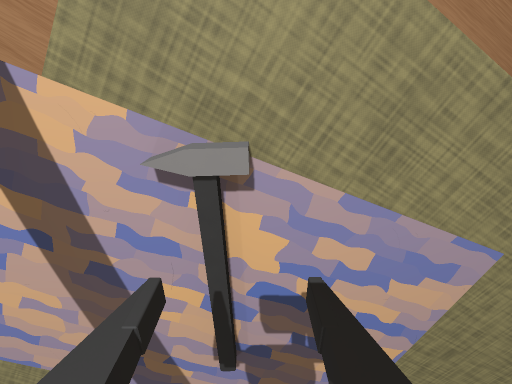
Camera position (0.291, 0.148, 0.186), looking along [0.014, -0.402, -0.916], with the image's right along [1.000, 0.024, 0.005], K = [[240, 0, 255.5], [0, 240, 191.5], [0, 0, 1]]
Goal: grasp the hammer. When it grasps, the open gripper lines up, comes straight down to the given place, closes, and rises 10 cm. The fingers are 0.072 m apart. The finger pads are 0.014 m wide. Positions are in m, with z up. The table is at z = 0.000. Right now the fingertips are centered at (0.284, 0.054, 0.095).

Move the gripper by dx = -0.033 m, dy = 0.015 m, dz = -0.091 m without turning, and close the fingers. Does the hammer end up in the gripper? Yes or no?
Yes
